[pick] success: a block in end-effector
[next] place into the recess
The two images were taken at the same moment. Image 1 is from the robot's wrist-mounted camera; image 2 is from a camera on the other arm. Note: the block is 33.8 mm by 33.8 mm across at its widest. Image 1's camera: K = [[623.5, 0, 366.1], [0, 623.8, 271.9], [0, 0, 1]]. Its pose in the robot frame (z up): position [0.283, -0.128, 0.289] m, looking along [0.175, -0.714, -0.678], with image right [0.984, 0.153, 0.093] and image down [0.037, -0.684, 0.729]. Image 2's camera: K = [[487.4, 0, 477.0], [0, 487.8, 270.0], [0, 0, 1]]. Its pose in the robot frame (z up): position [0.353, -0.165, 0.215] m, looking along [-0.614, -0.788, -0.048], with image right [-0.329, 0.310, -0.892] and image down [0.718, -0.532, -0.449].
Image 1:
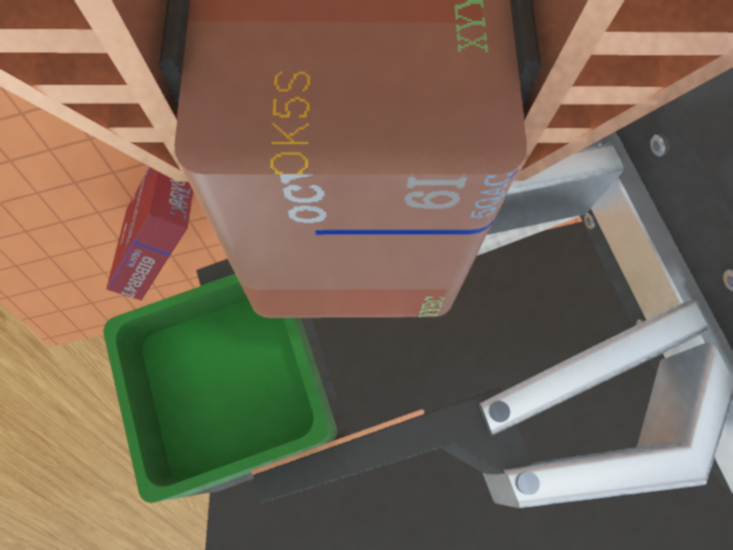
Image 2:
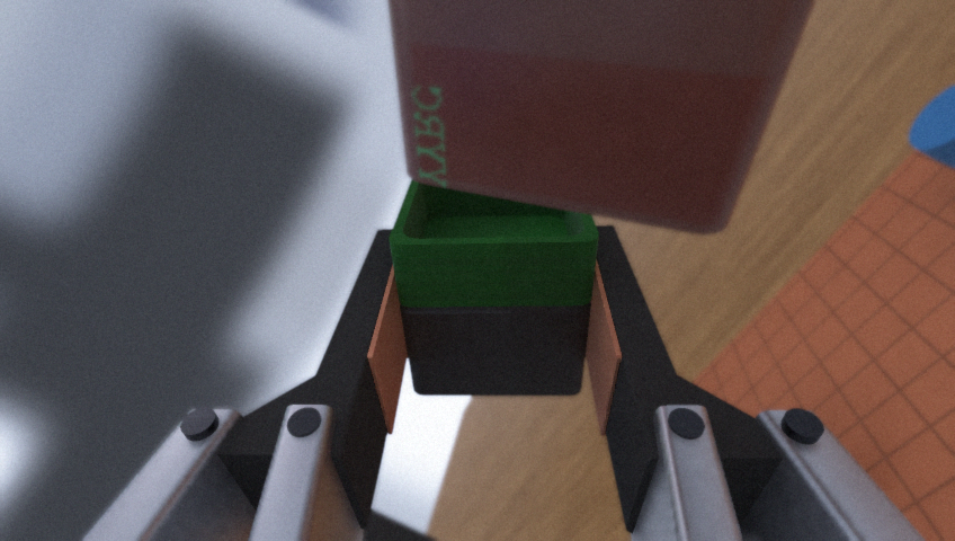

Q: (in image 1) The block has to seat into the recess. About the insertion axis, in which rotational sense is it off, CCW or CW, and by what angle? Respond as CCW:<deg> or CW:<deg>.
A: CW:18

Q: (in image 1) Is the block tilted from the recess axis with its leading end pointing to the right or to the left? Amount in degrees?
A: left, 5°

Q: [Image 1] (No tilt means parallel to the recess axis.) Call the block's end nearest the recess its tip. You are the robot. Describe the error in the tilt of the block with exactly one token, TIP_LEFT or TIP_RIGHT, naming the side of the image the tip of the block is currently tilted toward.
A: TIP_LEFT

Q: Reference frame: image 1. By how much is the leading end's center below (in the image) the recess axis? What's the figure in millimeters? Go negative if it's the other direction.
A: -23.3

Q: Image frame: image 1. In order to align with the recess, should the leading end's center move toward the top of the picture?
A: no

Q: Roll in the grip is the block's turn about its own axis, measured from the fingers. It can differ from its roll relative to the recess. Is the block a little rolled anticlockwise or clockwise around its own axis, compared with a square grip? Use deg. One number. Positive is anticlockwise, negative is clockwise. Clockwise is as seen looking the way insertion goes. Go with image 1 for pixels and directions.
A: 0

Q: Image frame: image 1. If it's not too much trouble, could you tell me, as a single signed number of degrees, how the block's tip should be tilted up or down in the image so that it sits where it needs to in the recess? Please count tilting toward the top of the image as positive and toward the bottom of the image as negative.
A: +4°

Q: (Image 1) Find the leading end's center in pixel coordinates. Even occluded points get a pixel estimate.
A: (352, 224)

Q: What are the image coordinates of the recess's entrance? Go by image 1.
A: (211, 377)

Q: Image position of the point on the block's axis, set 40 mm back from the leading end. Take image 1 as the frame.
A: (351, 76)

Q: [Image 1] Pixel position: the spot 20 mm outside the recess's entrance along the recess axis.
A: (176, 363)

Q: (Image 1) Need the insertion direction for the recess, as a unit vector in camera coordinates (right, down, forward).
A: [0.07, 0.28, 0.96]

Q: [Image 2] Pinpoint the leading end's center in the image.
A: (580, 137)

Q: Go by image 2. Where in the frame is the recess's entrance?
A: (493, 197)

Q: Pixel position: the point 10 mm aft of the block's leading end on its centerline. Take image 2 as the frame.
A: (592, 53)

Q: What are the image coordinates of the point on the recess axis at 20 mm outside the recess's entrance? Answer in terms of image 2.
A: (491, 103)

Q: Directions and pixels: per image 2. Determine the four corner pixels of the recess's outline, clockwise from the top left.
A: (423, 168), (565, 165), (587, 236), (399, 239)

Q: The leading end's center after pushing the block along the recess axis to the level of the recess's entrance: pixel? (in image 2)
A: (568, 299)

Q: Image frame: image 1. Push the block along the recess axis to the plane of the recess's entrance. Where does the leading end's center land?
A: (363, 265)

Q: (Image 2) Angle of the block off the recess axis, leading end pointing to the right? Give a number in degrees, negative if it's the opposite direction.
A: -2

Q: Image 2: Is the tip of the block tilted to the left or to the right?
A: The tip is tilted to the left.
